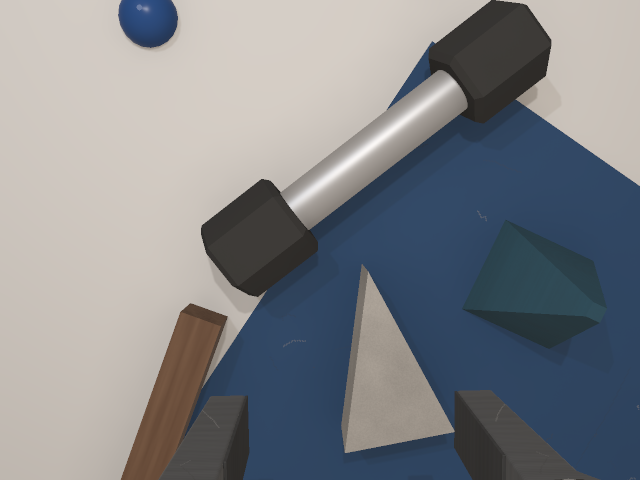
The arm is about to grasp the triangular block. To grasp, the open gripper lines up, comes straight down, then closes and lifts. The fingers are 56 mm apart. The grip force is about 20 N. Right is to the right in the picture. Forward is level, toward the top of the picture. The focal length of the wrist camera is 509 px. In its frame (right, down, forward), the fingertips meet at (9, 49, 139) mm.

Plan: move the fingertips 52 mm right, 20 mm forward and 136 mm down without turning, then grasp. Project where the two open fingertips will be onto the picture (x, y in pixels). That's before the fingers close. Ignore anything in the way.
(377, 274) and (481, 273)

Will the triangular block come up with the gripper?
No
